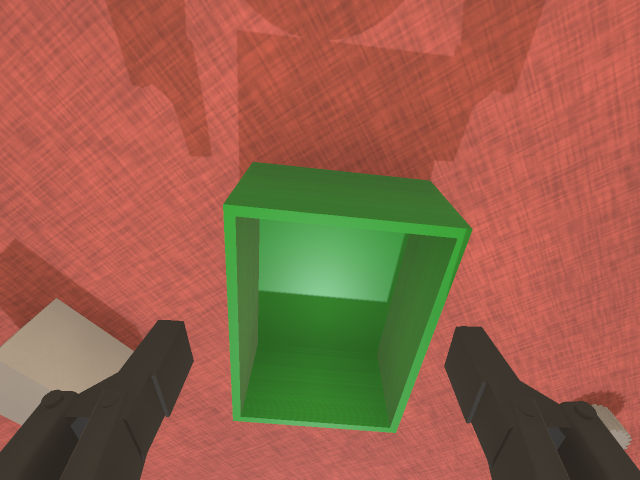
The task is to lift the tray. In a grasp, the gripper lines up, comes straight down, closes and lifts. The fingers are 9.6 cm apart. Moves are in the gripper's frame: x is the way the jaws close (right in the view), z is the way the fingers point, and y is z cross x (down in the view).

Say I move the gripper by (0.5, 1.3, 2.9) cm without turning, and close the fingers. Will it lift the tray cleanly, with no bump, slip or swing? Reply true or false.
true

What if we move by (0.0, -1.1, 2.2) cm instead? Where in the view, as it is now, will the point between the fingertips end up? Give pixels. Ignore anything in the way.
(320, 283)

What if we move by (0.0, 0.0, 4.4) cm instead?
(320, 275)
